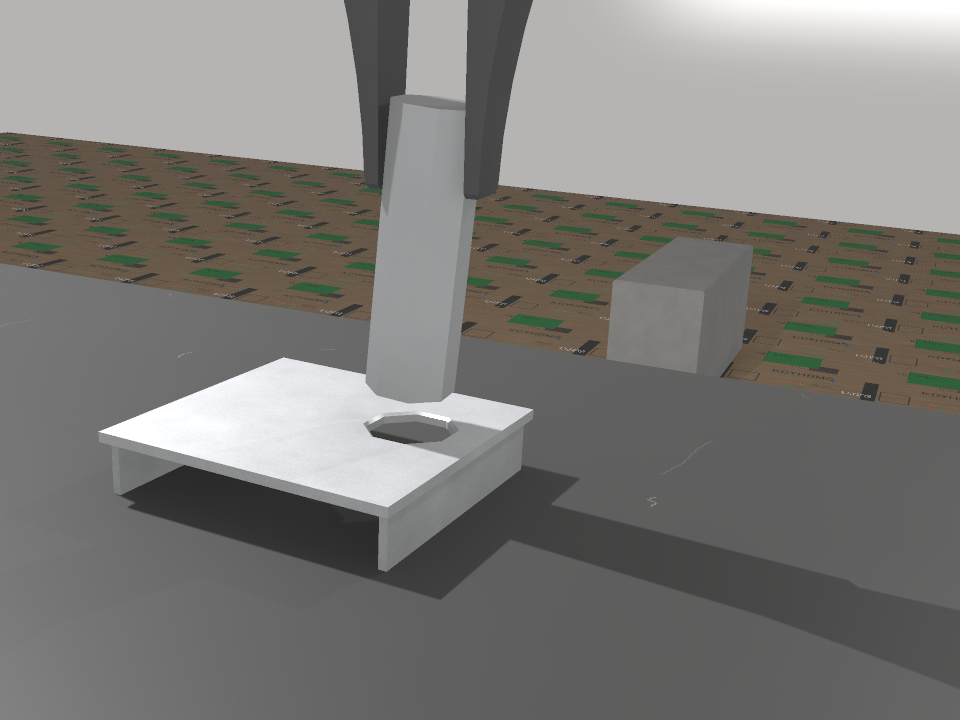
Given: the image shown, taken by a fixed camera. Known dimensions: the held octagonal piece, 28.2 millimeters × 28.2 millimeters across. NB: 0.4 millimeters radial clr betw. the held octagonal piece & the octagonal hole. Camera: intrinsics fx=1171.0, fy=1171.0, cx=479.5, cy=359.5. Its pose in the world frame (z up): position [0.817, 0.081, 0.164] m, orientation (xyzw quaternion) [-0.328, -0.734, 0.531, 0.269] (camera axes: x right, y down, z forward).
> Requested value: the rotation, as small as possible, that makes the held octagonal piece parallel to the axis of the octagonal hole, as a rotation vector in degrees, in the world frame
[5, 0, 0]
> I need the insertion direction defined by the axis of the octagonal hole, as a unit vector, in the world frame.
[0.00, 0.00, -1.00]
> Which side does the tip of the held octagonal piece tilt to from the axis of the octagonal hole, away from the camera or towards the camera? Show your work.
Tip at (409, 386)
50 mm back along its center line: (424, 245)
If it were straight, that would be at (414, 242)
The difference has a component of 1.5 px towards the camera
At about 0.61 px/mm, that's 1.5 / 0.61 = 2.5 mm
Its back end leans asin(2.5 / 50) = 3° that way, so its tip points away from the camera
So: away
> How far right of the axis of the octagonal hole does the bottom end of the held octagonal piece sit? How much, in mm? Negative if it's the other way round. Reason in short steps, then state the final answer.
Tip at (409, 386), octagonal hole at (411, 426)
Gap along the axis ≈ 14.3 mm
Pushed straight in, it lands at (408, 426)
Its miss has a component of 2.5 px left
Scale that way ≈ 2.9 px/mm
Offset = 2.5 / 2.9 = 0.9 mm
So: -0.9
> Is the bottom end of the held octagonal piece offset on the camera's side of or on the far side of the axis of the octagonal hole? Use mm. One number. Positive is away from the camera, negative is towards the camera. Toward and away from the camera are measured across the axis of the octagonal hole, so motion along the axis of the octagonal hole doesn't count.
0.6
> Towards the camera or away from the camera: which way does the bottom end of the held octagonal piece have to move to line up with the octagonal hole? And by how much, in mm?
towards, 0.6 mm
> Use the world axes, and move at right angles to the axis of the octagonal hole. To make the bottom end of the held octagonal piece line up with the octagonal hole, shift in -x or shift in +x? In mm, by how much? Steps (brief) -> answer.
Move right ≈ 0.9 mm, along [-0.68, 0.74, 0.00]
Move away from the camera ≈ -0.6 mm, along [-0.74, -0.68, 0.00]
x: 0.9 × -0.68 + -0.6 × -0.74 = -0.2 mm
So: -x, 0.2 mm
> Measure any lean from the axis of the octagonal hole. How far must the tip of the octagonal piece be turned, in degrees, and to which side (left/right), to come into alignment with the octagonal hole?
4 degrees, right
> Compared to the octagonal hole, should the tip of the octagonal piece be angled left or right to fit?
Right.
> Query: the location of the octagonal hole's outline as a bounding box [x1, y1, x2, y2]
[367, 412, 454, 442]
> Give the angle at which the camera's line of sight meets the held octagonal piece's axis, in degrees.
69 degrees
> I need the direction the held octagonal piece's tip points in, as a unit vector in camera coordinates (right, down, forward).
[-0.11, 0.94, 0.33]
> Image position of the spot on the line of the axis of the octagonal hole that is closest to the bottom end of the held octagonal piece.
(412, 387)
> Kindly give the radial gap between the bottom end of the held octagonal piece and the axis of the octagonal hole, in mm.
1.0 mm
